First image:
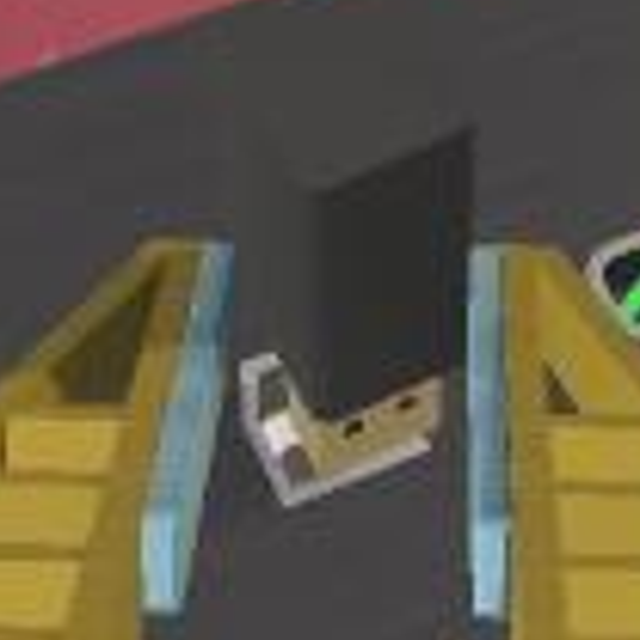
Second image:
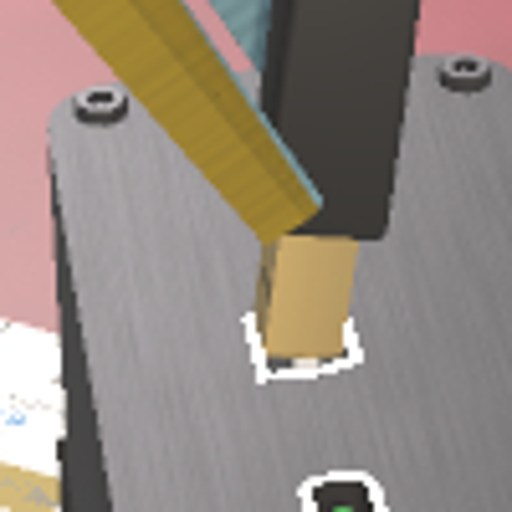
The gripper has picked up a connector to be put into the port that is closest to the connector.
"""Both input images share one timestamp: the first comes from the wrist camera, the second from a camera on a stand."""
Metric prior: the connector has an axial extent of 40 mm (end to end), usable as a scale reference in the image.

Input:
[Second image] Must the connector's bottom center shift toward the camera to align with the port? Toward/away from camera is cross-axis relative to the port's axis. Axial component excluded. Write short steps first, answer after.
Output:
The second image: bottom at (297, 341), port at (303, 343)
The first image: bottom at (354, 406), port at (324, 410)
Let g be the gap along the axis, d the offset away from the second image's camera, and s the offset to the right in the second image
s ≈ -0.6 mm
In the second image it looks 0.2 mm out along the axis: 0.82 g + 0.57 d = 0.2
In the first image it looks 1.2 mm out along the axis: 0.41 g - 0.7 d + 0.58 s = 1.2
Solving: g = 1.3 mm, d = -1.5 mm
=> No
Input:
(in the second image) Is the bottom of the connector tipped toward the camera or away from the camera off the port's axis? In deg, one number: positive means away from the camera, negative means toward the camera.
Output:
-12
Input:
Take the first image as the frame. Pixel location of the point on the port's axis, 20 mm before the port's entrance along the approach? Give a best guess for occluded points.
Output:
(405, 289)
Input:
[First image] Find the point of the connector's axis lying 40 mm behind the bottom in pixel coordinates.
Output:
(344, 73)
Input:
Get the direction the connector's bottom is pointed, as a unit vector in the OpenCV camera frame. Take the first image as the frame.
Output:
[0.00, 0.45, 0.89]
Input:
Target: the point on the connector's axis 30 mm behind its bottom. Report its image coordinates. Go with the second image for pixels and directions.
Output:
(342, 26)
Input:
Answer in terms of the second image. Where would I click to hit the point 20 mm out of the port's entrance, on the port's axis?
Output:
(299, 155)
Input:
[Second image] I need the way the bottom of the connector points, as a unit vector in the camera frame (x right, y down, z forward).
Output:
[-0.13, 0.93, 0.34]
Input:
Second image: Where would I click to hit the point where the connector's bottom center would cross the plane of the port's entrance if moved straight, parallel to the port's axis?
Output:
(297, 353)
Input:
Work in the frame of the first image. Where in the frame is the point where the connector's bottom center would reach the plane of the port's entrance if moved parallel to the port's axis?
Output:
(349, 413)
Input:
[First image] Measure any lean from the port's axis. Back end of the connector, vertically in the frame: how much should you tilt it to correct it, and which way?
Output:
4°, down
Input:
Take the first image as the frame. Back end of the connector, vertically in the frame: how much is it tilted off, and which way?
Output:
4°, up
